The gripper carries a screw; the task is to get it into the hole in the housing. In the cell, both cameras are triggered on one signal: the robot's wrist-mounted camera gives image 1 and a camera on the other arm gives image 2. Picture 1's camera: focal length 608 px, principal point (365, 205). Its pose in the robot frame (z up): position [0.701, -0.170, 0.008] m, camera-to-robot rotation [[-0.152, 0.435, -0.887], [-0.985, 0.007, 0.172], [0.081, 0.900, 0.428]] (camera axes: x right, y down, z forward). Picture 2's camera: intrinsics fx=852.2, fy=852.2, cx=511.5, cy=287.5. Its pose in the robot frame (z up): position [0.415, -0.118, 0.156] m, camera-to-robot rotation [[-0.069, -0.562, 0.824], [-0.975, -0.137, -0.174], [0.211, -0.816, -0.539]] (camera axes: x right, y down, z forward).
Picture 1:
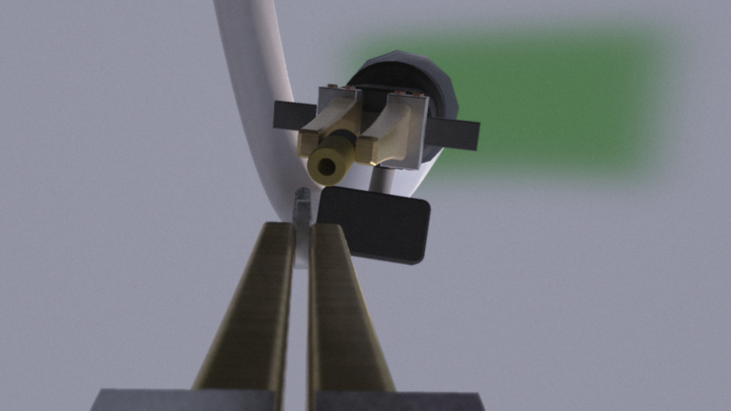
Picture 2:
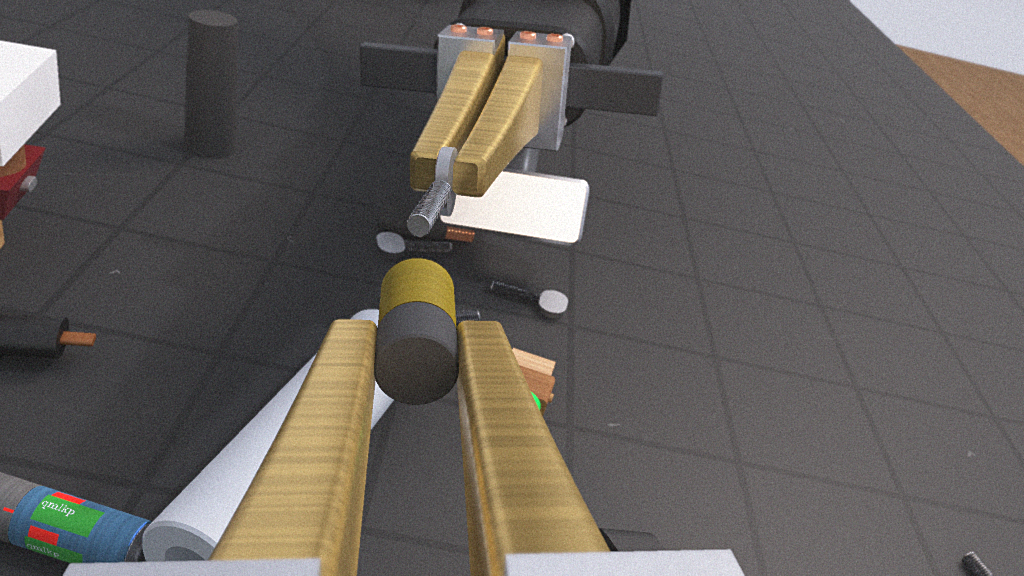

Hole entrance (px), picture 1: (326, 167)
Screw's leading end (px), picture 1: (303, 195)
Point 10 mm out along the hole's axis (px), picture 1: (318, 176)
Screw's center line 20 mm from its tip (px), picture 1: (302, 225)
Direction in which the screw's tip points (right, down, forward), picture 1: [-0.08, -0.36, 0.93]
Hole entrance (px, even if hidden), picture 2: (417, 289)
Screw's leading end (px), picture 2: (418, 225)
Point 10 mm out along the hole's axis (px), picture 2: (418, 263)
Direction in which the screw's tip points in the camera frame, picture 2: [-0.15, 0.45, -0.88]
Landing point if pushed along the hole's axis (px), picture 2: (417, 289)
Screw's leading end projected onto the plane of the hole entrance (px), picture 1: (326, 167)
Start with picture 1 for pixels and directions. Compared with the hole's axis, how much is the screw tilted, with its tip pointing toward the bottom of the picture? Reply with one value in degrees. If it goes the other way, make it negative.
-1
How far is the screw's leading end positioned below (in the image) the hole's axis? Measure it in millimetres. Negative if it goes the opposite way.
0.0
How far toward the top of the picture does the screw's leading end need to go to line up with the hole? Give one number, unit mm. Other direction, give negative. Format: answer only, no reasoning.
0.0
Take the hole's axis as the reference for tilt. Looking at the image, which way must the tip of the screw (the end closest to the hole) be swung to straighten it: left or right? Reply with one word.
right
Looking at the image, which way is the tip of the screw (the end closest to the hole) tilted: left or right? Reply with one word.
left
